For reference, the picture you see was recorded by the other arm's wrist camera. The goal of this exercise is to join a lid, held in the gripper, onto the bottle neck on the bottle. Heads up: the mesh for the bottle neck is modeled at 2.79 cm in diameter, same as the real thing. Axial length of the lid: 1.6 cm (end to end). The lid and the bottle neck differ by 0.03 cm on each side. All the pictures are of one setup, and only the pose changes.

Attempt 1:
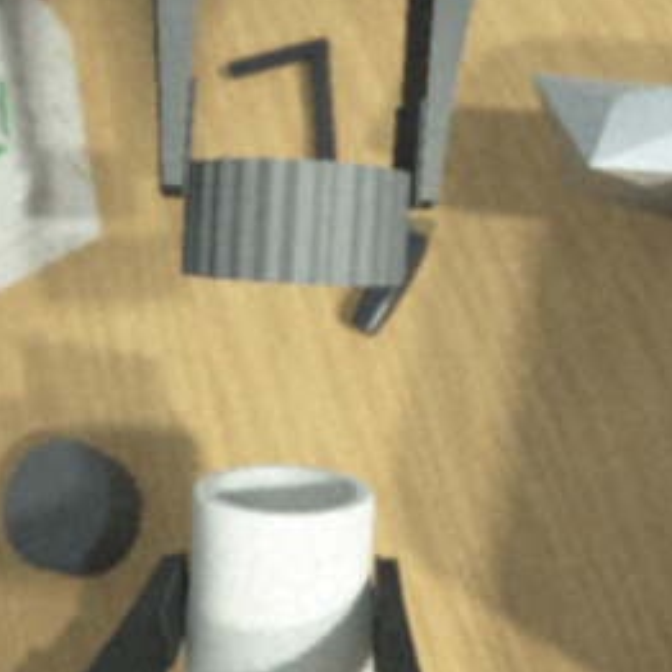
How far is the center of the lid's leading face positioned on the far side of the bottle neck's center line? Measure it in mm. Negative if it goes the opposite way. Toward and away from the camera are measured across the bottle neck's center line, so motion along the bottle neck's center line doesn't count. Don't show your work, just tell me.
0.0
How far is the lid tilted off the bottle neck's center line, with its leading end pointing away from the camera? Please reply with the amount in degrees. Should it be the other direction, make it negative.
0
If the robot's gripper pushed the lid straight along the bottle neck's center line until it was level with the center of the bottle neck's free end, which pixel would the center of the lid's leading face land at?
[283, 487]
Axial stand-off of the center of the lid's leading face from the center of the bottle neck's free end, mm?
32.2 mm

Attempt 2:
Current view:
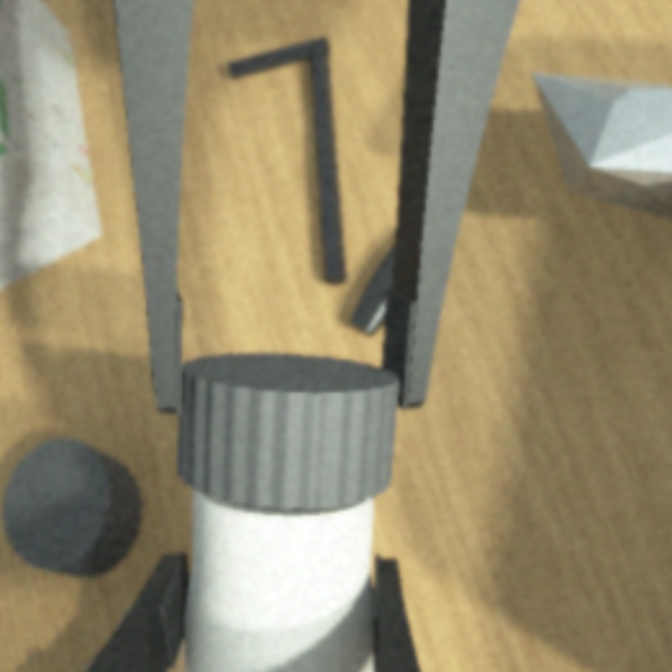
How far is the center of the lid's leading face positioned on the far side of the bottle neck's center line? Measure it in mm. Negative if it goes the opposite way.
0.0
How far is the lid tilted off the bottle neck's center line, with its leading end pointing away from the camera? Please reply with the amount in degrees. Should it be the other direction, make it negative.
1
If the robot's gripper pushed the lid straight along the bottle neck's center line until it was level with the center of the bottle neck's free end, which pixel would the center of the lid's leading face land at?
[283, 487]
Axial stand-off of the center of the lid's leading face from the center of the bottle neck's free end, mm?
2.3 mm

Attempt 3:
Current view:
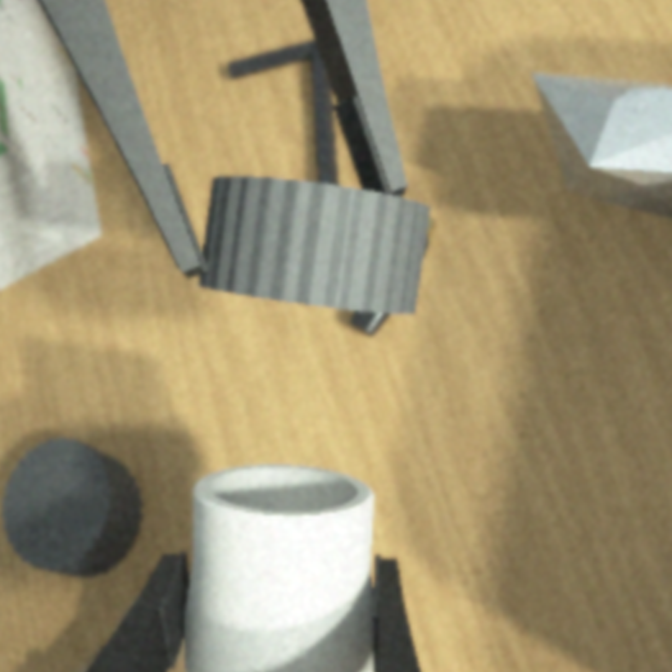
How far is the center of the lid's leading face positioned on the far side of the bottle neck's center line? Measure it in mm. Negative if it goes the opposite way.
2.2
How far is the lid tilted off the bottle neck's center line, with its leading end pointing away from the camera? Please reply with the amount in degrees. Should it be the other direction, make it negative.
-2
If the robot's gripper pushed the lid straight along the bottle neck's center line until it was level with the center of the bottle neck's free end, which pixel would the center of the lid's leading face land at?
[298, 484]
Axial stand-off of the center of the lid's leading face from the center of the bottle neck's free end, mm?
29.0 mm

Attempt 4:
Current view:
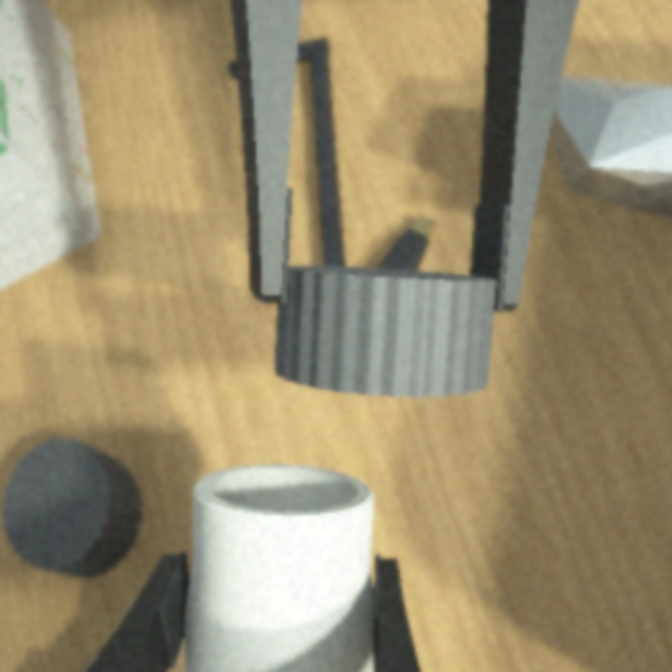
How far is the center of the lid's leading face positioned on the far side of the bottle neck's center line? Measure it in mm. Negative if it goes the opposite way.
3.6
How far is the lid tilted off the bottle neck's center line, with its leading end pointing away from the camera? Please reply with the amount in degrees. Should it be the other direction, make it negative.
0
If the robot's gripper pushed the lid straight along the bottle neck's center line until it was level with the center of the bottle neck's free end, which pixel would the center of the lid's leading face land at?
[374, 485]
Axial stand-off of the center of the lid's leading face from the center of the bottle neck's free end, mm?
17.5 mm

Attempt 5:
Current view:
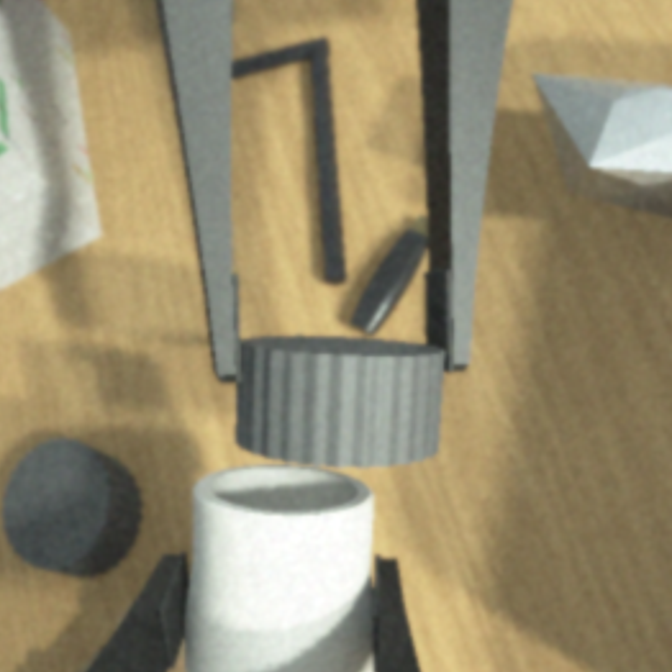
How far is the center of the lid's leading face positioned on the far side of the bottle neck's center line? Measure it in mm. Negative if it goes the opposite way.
7.7
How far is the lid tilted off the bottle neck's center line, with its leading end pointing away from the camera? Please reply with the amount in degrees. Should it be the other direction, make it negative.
-2
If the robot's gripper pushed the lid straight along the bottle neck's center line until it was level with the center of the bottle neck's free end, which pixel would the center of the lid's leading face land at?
[335, 476]
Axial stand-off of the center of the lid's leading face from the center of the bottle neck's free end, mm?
5.5 mm

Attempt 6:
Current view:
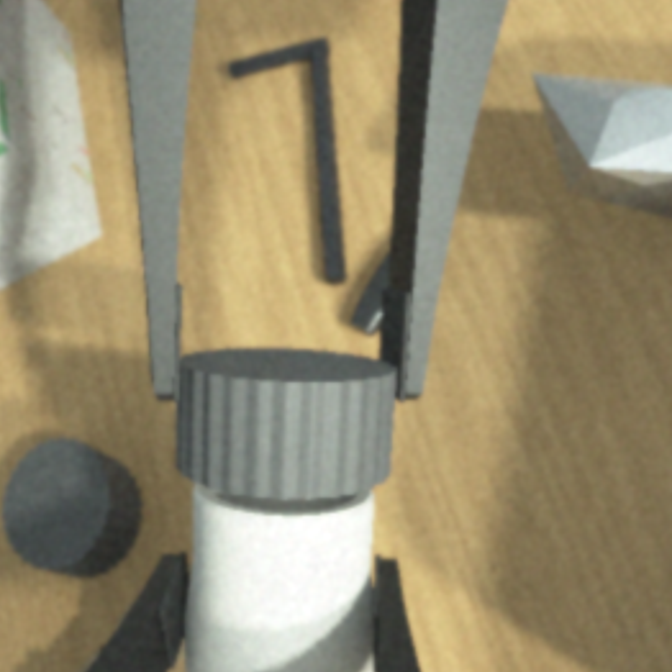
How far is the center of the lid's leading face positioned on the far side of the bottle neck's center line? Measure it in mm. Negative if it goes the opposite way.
0.1
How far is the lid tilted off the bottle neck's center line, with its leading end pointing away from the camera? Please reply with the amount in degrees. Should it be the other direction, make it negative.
0
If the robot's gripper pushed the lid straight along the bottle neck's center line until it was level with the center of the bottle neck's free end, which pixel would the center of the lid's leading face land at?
[282, 487]
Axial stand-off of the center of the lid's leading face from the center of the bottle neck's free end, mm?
3.4 mm

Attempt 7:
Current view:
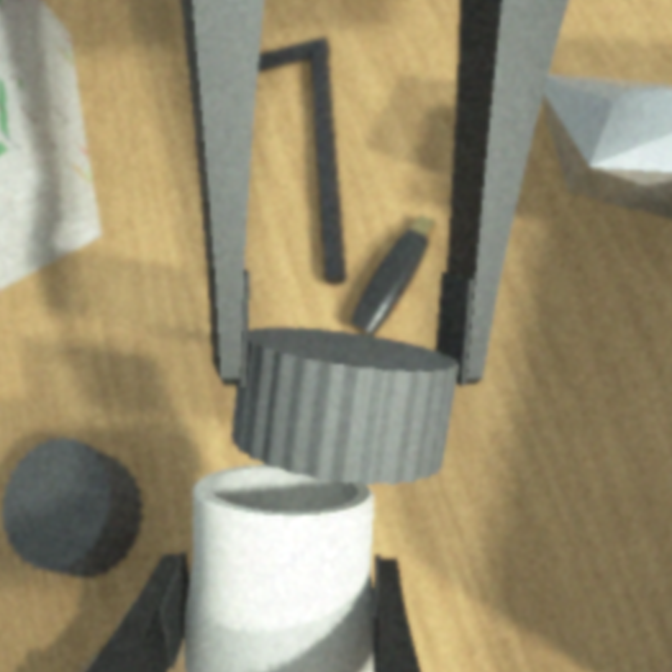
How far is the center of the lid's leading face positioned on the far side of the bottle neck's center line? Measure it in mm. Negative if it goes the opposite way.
2.0
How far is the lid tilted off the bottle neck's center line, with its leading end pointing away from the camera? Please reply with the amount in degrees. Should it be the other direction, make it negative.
1
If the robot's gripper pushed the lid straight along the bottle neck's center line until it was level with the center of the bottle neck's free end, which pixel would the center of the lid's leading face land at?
[335, 486]
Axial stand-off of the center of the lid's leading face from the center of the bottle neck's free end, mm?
6.1 mm

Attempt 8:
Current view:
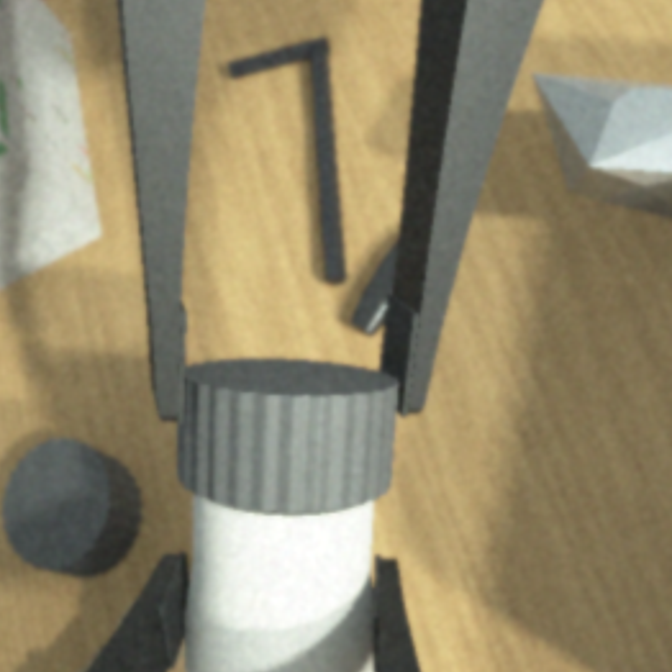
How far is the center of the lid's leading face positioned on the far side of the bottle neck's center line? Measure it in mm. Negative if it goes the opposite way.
0.0
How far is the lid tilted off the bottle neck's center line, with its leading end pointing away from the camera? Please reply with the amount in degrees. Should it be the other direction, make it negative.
0
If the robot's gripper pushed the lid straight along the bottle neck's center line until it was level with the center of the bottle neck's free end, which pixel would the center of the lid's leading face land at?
[283, 487]
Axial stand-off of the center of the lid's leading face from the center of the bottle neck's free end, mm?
1.6 mm
